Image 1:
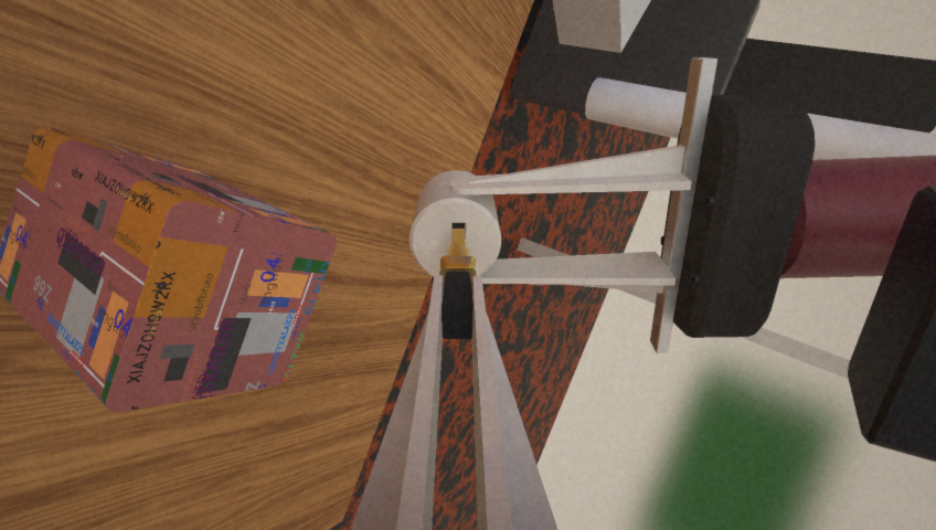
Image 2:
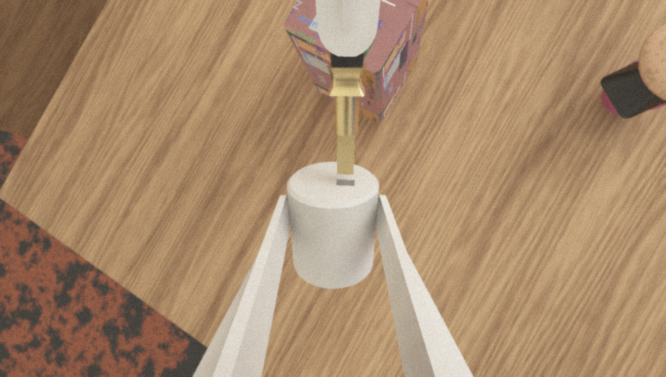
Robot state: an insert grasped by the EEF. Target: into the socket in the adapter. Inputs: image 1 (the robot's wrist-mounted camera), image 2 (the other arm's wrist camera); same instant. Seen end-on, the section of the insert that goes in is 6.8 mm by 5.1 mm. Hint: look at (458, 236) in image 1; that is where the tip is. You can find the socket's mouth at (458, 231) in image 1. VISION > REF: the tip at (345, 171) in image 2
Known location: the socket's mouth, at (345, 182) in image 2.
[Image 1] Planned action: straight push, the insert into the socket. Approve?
Yes. It's lined up and straight, so slide it straight in.
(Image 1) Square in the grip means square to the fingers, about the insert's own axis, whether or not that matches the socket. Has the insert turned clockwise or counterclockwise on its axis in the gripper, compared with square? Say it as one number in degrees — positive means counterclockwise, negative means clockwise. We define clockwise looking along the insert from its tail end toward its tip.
0.0
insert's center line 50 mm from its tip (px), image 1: (457, 297)
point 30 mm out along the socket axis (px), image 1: (458, 262)
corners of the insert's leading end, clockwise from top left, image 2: (337, 168), (353, 169), (353, 174), (337, 174)
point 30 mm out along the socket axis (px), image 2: (346, 113)
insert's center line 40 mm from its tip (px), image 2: (347, 72)
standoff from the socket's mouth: 4.9 mm
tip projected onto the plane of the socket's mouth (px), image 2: (345, 182)
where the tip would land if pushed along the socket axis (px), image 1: (458, 231)
